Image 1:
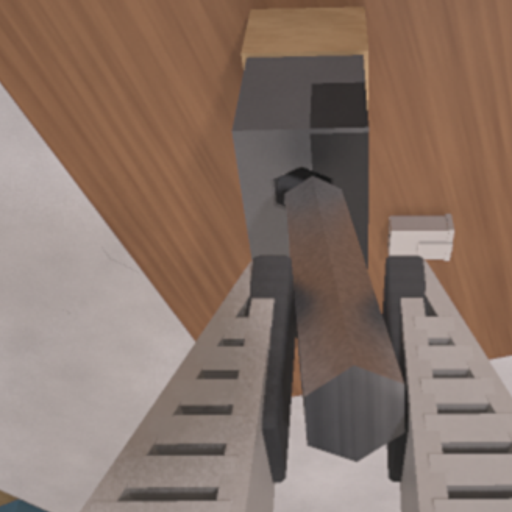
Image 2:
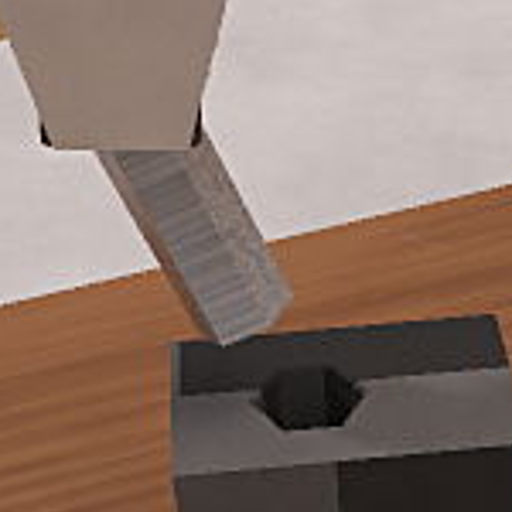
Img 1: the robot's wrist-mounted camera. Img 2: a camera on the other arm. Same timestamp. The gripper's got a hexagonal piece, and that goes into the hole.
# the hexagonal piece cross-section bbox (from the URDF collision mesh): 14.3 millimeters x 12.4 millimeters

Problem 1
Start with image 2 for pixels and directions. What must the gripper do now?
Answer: Swing the hexagonal piece's tail end 21.3° right and 7.0° closer to the camera, pivoting on its tip. Move the hexagonal piece 7.7 mm right and 3.2 mm closer to the camera. Then guide it straight in.
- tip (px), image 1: (313, 206)
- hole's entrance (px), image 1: (302, 192)
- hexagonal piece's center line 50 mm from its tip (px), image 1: (341, 346)
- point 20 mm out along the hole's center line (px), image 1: (299, 257)
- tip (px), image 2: (246, 314)
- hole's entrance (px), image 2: (308, 396)
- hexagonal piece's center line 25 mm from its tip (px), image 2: (161, 162)
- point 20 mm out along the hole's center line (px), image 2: (300, 278)
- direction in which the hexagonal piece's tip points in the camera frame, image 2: [0.39, 0.76, 0.51]
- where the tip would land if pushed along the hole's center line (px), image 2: (253, 387)
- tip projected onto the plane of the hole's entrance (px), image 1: (315, 168)
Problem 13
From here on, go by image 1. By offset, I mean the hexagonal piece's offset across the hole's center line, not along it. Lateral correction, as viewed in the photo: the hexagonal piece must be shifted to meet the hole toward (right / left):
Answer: Left
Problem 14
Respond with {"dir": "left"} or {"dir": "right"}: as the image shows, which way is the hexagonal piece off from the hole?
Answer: {"dir": "right"}
